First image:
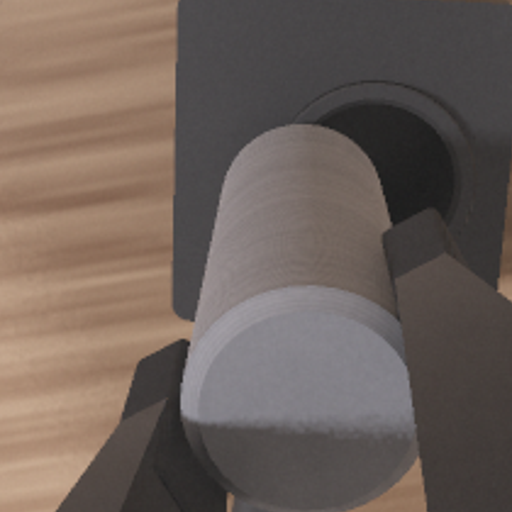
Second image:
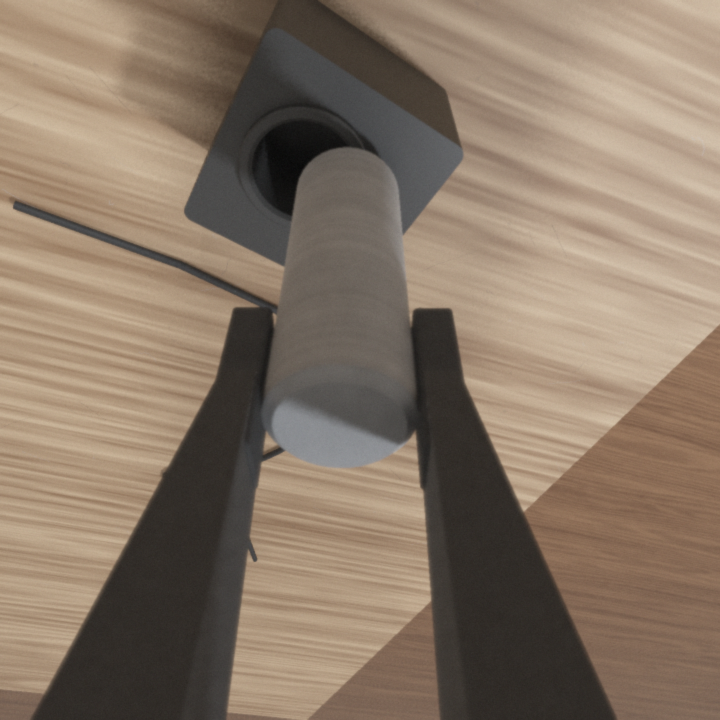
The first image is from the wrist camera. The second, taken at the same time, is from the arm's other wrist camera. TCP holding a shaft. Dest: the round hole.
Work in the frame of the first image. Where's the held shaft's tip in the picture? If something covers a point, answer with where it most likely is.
(301, 199)
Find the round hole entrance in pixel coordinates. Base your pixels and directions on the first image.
(373, 185)
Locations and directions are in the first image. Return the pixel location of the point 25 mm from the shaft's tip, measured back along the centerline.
(303, 246)
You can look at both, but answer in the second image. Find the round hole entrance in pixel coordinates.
(304, 174)
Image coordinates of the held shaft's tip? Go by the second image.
(347, 192)
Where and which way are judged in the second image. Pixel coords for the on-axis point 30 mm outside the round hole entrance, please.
(294, 237)
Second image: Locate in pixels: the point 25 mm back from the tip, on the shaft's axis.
(346, 245)
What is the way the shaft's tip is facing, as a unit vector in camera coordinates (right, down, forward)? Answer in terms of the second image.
[0.00, -0.70, 0.71]
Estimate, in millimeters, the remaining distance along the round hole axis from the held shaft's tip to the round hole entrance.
1.9 mm
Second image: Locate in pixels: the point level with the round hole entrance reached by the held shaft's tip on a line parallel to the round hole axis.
(348, 189)
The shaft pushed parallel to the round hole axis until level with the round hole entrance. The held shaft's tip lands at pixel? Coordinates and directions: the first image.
(301, 196)
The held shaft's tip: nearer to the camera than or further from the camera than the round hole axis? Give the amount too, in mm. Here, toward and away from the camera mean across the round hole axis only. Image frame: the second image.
2.8 mm further
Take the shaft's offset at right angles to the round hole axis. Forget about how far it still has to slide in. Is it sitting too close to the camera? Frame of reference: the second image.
No
